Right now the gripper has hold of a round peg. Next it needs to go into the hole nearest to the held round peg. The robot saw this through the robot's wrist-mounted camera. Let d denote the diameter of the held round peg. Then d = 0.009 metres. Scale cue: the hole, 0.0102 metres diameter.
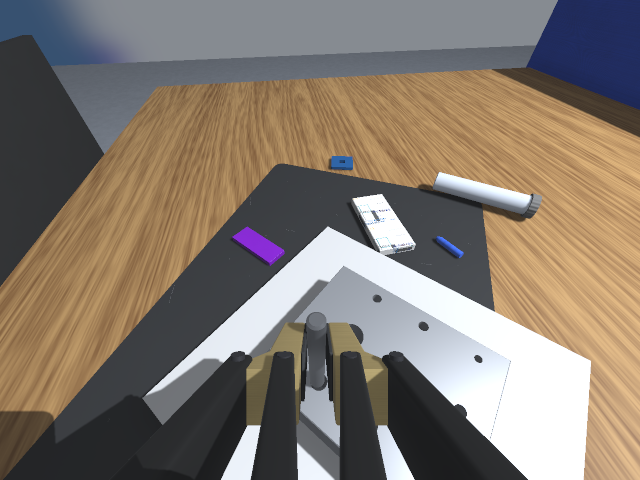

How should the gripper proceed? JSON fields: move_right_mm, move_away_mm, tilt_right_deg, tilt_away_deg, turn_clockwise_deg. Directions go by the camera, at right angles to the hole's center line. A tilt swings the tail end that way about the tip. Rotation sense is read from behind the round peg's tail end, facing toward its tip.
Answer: {"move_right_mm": 0.9, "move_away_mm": -0.2, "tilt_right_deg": 0, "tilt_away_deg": -2, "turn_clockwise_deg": 0}

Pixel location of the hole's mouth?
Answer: (318, 381)

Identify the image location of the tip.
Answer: (317, 380)

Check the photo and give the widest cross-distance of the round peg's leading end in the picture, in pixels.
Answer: 11

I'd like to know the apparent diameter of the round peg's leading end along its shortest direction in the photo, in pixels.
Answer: 10

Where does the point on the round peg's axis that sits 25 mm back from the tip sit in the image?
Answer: (316, 363)

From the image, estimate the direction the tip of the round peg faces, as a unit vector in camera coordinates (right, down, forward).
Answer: [0.01, 0.72, 0.69]

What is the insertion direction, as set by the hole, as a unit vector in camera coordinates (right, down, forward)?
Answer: [0.00, 0.70, 0.72]

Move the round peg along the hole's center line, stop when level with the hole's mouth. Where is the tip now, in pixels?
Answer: (317, 380)
